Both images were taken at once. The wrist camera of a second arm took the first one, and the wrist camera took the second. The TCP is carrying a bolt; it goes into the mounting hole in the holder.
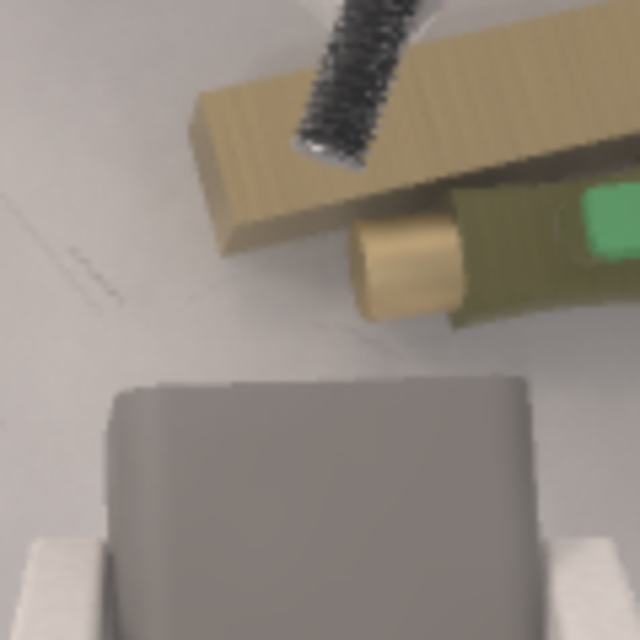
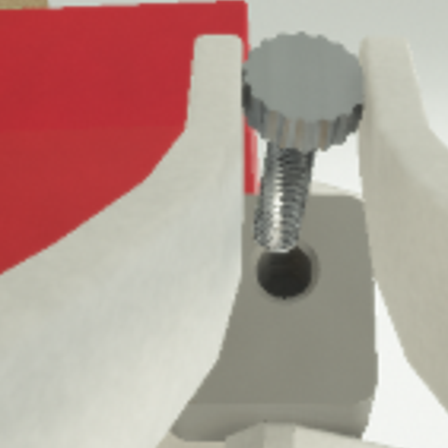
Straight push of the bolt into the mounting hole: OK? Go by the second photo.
No. Swing the bolt's rear end 7° to the left and 22° toward the viewer, pivoting on its tip. Shift the bolt 0.8 mm to the right and 0.9 mm away from the viewer. Then push it straight in.
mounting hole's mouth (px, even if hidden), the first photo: (360,404)
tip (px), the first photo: (327,158)
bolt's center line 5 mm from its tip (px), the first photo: (360,62)
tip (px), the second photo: (275,234)
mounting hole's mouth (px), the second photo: (284,268)
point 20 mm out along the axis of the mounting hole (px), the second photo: (285,192)
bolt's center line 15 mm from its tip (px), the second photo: (299,108)
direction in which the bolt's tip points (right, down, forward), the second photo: [-0.10, 0.80, 0.59]
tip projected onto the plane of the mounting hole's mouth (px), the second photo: (275,278)
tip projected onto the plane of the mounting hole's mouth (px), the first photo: (340,407)
